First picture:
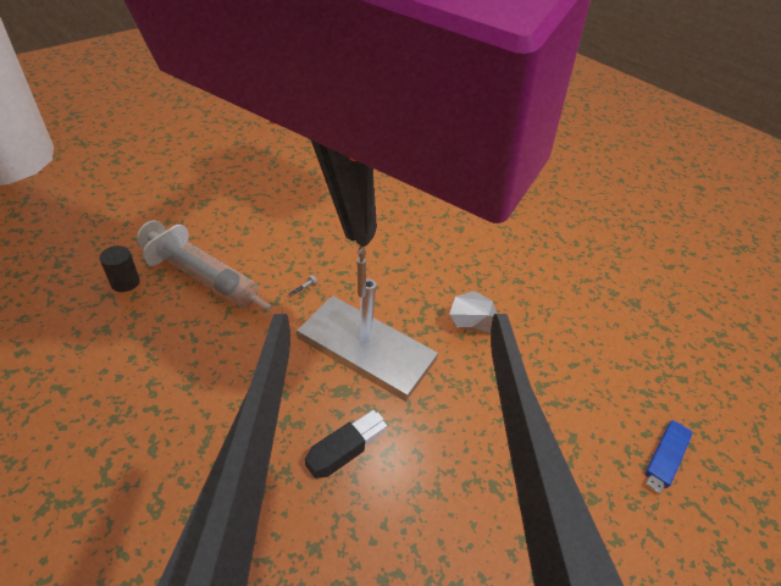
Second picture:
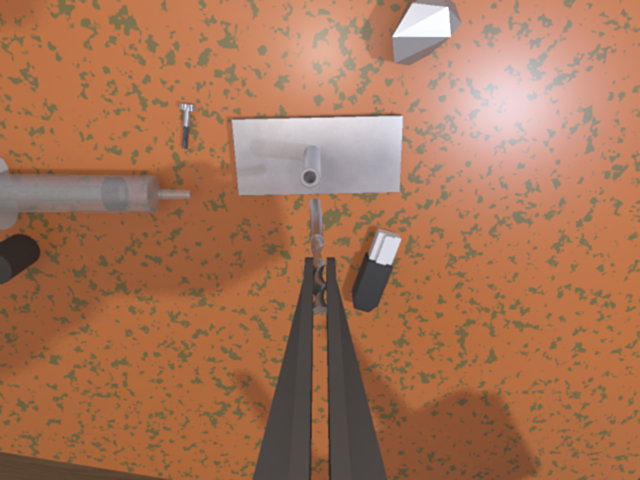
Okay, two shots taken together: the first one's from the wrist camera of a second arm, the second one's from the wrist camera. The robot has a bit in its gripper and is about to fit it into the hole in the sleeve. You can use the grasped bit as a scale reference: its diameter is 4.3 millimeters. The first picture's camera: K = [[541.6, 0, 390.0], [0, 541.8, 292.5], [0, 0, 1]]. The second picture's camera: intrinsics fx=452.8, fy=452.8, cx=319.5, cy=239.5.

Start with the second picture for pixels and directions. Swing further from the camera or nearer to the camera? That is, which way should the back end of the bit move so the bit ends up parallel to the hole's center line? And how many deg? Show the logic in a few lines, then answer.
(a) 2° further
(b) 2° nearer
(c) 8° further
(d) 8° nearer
Leading end at [315, 202]
50 mm back along its center line: [319, 277]
If it were straight, that would be at [312, 256]
The difference has a component of 21.8 px further from the camera
At about 3.25 px/mm, that's 21.8 / 3.25 = 6.7 mm
Its back end leans asin(6.7 / 50) = 8° that way, so its leading end points nearer to the camera
Answer: d
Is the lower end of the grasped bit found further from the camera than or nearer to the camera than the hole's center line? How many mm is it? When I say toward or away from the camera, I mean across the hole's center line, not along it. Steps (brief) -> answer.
The second picture: leading end at [315, 202], hole at [309, 177]
The first picture: leading end at [361, 294], hole at [369, 283]
Let g be the gap along the axis, d the offset away from the second picture's camera, and s the offset to the right in the second picture
s ≈ 2.7 mm
In the second picture it looks 9.2 mm out along the axis: 0.24 g + 0.97 d - 0.03 s = 9.2
In the first picture it looks -6.0 mm out along the axis: 0.7 g - 0.57 d - 0.42 s = -6.0
Solving: g = 0.7 mm, d = 9.4 mm
Answer: further, 9.4 mm
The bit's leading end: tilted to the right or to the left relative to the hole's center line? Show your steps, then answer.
Leading end at [315, 202]
50 mm back along its center line: [319, 277]
If it were straight, that would be at [312, 256]
The difference has a component of 8.6 px to the right
At about 3.58 px/mm, that's 8.6 / 3.58 = 2.4 mm
Its back end leans asin(2.4 / 50) = 3° that way, so its leading end points to the left
Answer: left
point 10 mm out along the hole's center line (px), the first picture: [370, 270]
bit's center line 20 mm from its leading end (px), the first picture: [361, 271]
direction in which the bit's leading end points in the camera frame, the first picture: [-0.04, 0.58, 0.81]
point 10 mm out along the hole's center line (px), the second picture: [308, 184]
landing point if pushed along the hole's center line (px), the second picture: [315, 202]
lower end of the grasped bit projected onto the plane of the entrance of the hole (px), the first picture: [361, 295]
